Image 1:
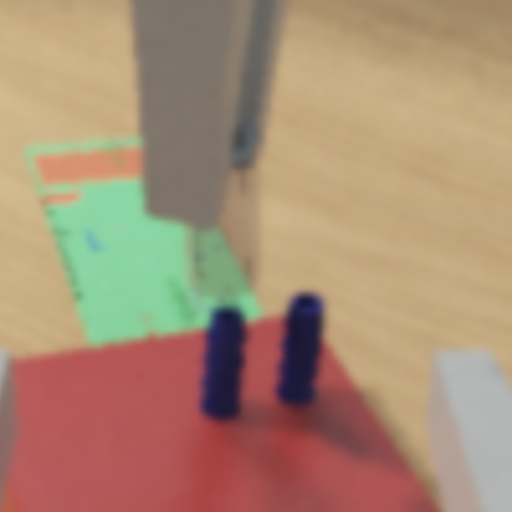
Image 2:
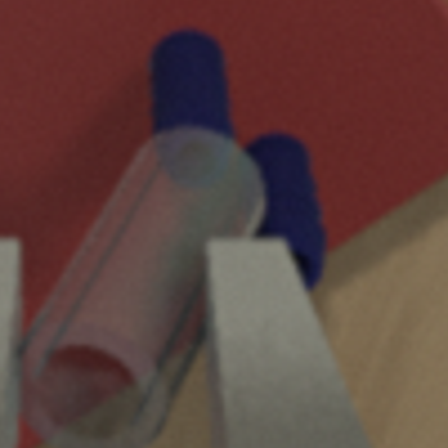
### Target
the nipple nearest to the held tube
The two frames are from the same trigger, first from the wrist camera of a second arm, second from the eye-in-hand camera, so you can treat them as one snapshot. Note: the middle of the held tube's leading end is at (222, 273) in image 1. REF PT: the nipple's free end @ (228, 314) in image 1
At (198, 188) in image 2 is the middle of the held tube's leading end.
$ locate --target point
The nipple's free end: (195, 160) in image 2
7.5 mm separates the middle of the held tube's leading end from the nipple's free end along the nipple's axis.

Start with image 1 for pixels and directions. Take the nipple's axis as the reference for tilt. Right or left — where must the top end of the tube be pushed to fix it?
It must be pushed to the right.
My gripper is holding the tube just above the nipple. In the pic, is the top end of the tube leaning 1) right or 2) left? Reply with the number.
2
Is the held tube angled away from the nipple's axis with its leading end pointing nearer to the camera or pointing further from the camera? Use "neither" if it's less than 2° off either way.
further
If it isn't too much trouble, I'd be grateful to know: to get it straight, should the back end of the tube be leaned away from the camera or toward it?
Away
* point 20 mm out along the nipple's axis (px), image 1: (237, 206)
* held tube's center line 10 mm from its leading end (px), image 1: (221, 230)
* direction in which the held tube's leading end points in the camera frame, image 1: [0.03, 0.61, 0.79]
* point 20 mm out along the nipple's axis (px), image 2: (206, 285)
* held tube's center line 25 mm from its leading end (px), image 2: (107, 356)
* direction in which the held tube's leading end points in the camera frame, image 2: [0.29, -0.45, 0.84]
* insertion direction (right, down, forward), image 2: [0.01, -0.47, 0.88]
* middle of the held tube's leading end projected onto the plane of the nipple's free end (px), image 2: (194, 145)
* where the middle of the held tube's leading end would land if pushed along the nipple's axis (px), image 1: (219, 313)
